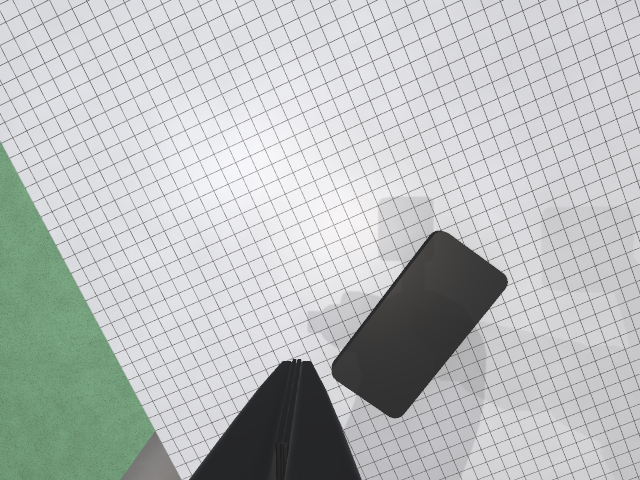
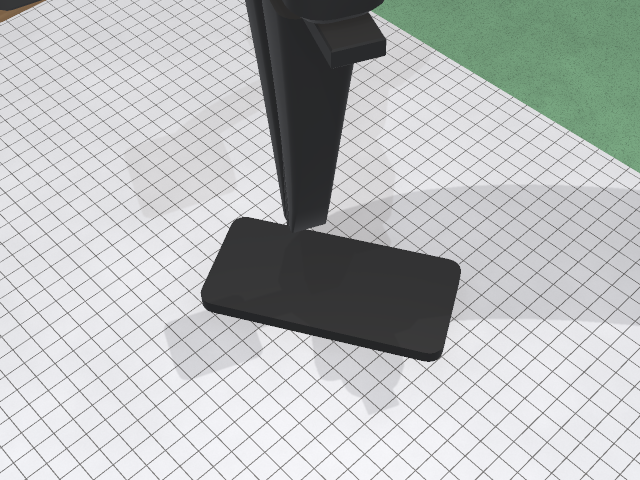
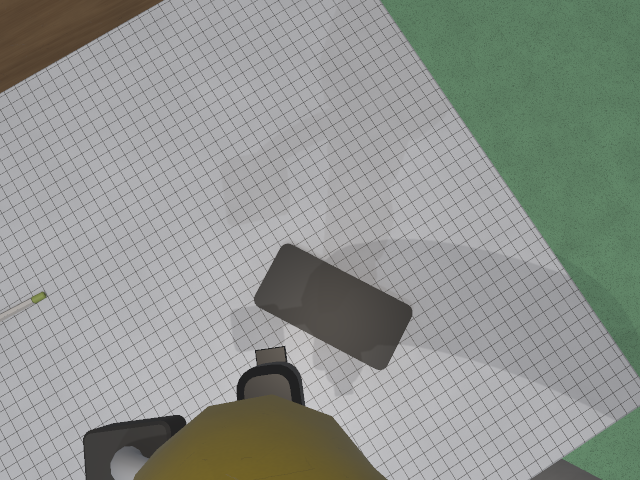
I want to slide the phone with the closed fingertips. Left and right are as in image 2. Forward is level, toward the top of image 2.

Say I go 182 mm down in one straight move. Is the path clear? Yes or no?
No
